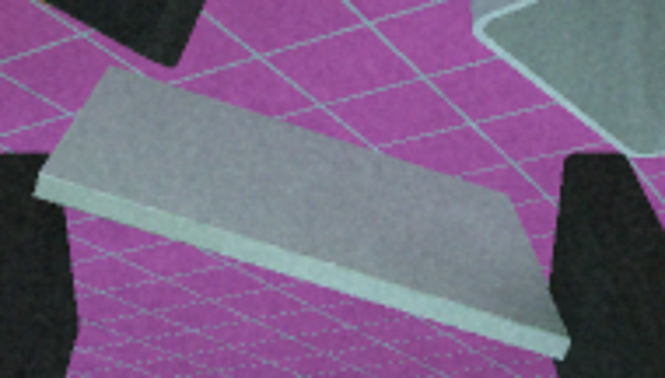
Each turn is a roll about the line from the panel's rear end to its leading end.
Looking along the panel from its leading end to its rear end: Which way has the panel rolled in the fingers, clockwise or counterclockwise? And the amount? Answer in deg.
counterclockwise, 19°
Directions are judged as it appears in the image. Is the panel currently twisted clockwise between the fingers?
yes
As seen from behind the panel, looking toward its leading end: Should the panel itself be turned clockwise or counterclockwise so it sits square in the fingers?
counterclockwise
